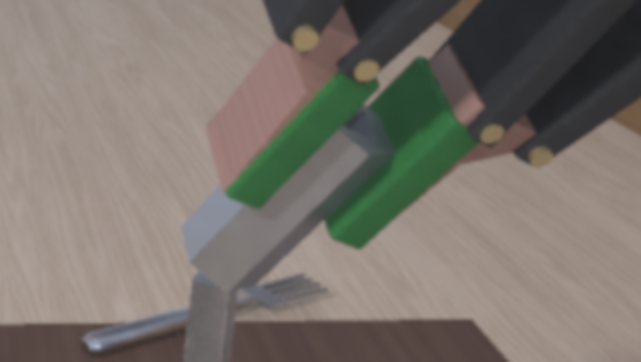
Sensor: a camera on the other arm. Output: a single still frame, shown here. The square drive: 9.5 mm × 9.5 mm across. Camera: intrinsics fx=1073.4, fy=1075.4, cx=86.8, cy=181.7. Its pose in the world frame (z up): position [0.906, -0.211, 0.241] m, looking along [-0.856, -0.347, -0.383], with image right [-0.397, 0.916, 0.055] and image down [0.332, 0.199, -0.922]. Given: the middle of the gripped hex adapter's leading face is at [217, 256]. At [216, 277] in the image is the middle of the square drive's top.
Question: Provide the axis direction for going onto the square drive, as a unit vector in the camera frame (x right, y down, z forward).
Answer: [-0.06, 0.92, 0.38]
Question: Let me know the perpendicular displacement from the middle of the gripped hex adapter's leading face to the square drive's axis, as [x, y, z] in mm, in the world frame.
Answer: [-1.6, 0.0, 0.0]
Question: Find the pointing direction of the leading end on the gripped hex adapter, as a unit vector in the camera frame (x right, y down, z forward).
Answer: [-0.53, 0.64, 0.56]
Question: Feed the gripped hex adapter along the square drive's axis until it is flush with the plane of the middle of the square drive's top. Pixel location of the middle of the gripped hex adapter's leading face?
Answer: [214, 279]
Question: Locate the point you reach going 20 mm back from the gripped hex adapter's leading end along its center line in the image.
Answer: [270, 203]
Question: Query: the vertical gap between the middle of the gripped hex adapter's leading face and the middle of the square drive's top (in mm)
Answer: 6.0
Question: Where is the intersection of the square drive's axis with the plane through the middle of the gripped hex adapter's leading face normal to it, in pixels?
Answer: [219, 254]
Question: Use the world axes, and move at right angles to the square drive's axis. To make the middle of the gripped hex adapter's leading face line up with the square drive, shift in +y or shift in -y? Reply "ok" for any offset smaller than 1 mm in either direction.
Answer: ok
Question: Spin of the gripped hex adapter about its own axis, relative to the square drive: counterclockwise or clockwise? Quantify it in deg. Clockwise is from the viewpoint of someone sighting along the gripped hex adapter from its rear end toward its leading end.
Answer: 36° counterclockwise
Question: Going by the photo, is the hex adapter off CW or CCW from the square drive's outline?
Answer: It's off 36° CCW.
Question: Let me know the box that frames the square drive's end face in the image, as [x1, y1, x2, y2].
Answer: [191, 264, 241, 290]
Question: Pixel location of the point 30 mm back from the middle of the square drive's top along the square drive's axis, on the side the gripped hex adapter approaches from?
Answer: [229, 159]
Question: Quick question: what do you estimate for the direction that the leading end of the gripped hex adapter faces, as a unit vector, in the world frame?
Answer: [-0.05, -0.55, -0.83]
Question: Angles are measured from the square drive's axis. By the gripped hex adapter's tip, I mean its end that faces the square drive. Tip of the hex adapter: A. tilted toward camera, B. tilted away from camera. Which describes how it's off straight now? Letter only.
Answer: B
